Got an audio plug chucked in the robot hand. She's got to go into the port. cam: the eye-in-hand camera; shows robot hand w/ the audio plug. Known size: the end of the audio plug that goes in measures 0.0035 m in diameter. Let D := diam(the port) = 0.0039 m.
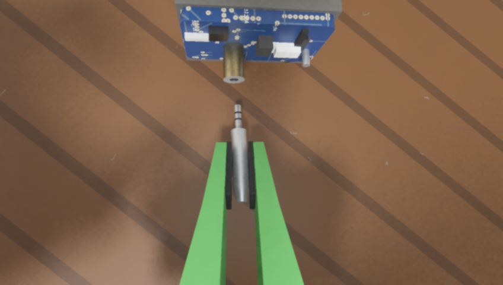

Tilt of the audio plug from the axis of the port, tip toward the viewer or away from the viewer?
away

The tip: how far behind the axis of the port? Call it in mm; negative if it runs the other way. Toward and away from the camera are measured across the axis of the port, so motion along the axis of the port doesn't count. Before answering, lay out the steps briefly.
Tip at (237, 105), port at (233, 79)
Gap along the axis ≈ 4.8 mm
Pushed straight in, it lands at (237, 96)
Its miss has a component of 16.2 px away from the viewer
Scale that way ≈ 0.65 px/mm
Offset = 16.2 / 0.65 = 24.9 mm
Answer: 24.9
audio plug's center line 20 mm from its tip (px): (239, 142)
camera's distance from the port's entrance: 13.2 cm
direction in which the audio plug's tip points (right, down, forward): [-0.06, -0.95, 0.31]
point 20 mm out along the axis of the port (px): (234, 125)
